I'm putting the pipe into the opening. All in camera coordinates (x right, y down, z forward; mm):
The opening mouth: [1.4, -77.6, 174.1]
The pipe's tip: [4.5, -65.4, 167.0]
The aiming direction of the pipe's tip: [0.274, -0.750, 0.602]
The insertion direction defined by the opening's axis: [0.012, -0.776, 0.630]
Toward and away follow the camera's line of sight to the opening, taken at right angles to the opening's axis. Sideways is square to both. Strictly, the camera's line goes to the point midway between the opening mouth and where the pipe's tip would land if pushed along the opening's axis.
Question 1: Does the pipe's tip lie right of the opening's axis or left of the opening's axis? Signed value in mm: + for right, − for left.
+3.2
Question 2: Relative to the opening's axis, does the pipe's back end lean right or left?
Left
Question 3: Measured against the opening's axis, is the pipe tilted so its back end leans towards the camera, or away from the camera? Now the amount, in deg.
0°
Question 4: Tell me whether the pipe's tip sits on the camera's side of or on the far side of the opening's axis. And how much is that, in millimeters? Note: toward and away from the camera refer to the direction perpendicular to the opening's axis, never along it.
2.2 mm to the far side
